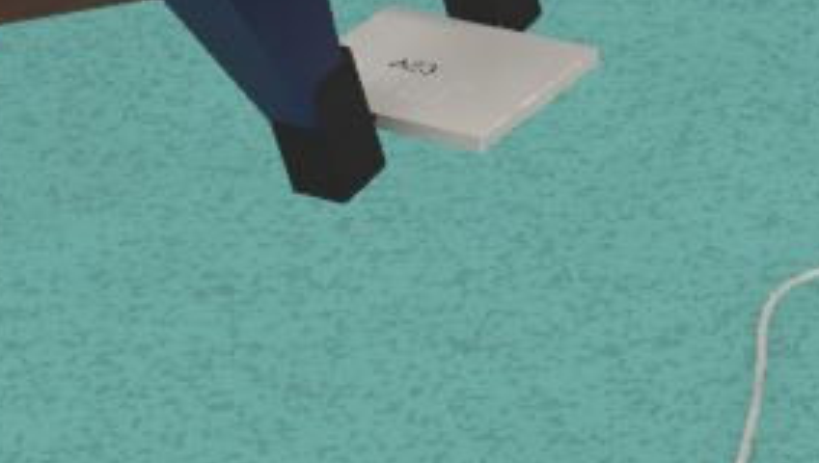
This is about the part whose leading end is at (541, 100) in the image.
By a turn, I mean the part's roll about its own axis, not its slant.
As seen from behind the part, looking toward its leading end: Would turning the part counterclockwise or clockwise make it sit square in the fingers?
Clockwise

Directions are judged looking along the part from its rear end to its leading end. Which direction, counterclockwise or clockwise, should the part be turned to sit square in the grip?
Clockwise
